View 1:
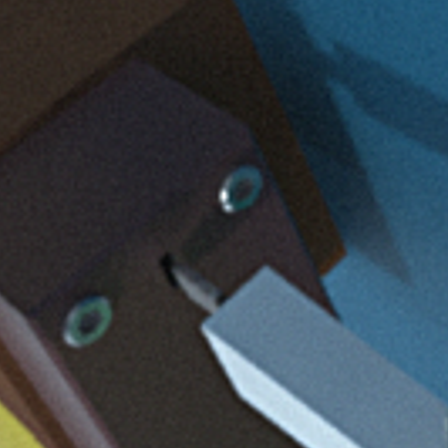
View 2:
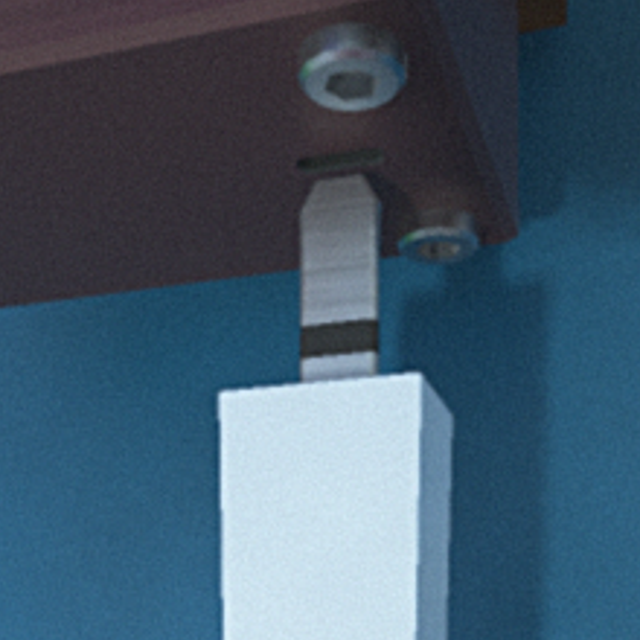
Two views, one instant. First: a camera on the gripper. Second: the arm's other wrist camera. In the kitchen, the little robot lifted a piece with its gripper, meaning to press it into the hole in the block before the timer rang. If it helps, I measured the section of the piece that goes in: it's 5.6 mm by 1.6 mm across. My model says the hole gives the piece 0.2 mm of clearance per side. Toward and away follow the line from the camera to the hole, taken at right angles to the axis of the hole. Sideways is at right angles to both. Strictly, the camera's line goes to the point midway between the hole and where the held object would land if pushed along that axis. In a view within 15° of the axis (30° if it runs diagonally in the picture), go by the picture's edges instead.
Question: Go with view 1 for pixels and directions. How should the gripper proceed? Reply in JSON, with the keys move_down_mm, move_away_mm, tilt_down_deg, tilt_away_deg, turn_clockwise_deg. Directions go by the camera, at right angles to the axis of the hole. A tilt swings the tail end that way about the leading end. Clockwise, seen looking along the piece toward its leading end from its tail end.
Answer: {"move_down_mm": 0.1, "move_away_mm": 0.0, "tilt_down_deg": 0, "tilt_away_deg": 0, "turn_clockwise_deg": 0}
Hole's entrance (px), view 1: [172, 270]
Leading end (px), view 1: [179, 274]
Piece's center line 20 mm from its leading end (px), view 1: [273, 346]
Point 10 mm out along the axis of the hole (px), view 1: [217, 304]
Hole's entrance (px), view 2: [340, 160]
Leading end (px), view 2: [340, 181]
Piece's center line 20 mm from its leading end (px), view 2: [339, 461]
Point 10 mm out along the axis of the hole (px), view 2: [339, 299]
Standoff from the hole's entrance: 1.4 mm
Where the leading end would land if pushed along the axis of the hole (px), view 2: [341, 161]
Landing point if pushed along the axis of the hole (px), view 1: [173, 269]
